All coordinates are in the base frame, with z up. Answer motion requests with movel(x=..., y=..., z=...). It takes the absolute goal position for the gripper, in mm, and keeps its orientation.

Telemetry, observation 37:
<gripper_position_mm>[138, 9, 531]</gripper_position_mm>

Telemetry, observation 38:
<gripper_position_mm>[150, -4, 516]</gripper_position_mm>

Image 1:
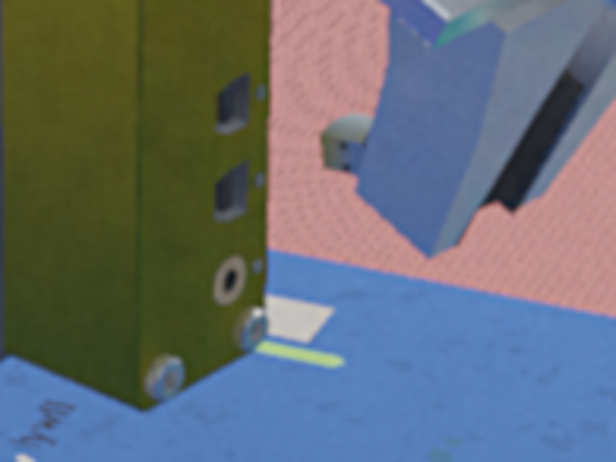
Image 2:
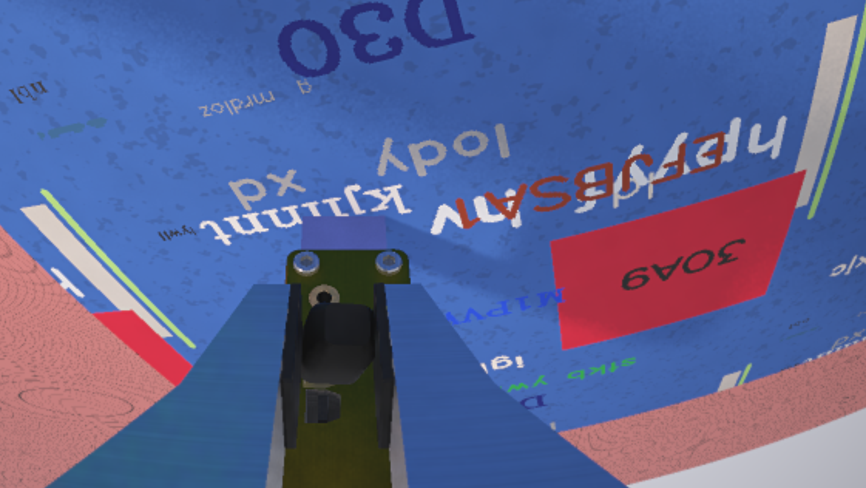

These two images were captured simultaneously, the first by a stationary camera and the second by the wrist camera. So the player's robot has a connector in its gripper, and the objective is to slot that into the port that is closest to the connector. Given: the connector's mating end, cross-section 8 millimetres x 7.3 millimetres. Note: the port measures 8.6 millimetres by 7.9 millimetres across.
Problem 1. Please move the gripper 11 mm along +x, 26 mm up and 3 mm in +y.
movel(x=161, y=-1, z=542)
